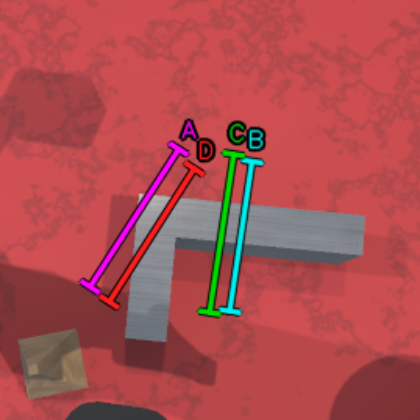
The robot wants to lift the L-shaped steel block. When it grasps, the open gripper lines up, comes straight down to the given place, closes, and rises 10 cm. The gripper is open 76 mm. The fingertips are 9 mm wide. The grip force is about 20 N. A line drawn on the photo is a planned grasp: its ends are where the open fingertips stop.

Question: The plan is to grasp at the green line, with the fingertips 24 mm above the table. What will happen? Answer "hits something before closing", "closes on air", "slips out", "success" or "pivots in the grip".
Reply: success
